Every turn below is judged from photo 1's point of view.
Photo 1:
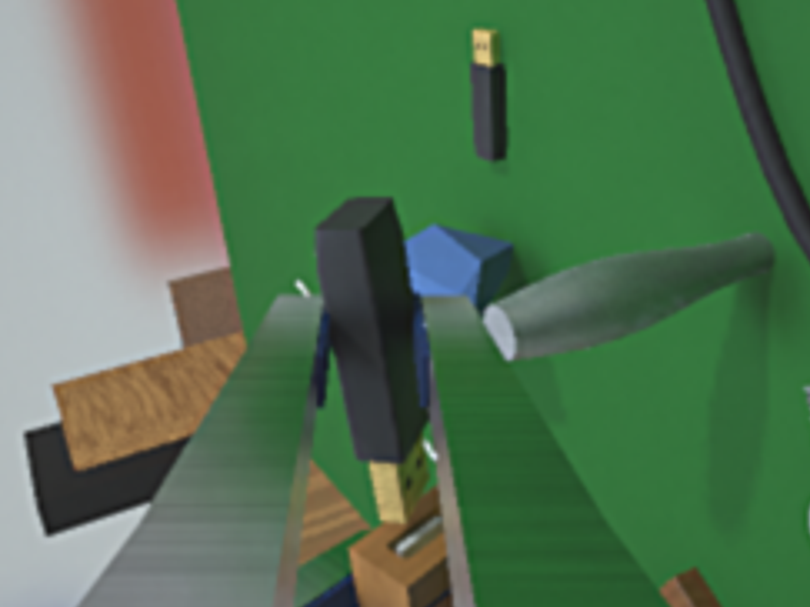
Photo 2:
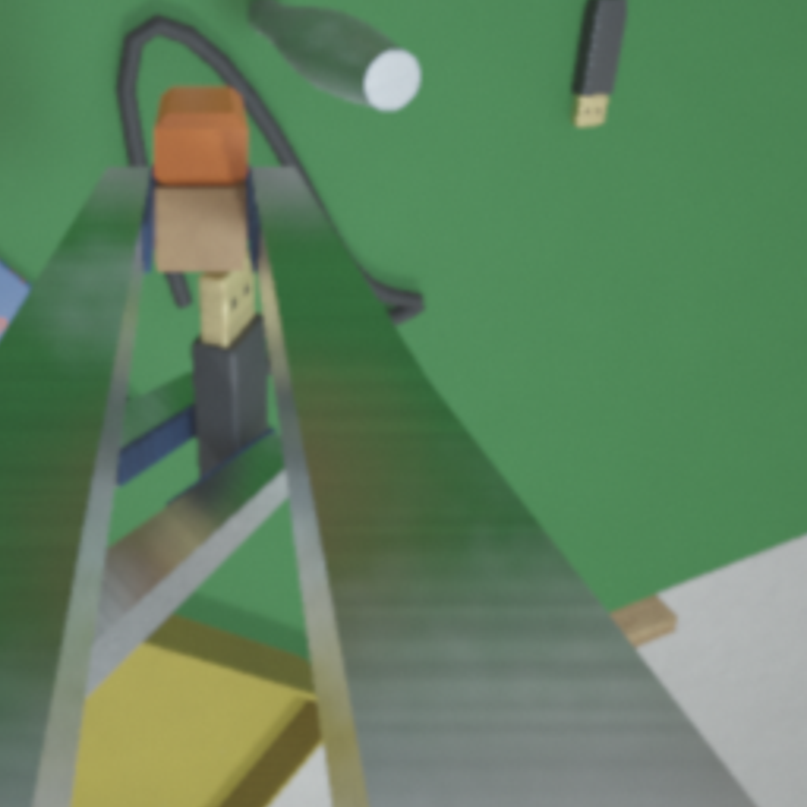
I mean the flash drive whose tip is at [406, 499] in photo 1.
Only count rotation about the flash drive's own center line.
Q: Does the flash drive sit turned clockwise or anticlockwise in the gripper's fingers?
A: Clockwise
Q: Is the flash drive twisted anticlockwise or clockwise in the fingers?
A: Clockwise
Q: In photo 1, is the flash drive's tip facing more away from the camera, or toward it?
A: Away
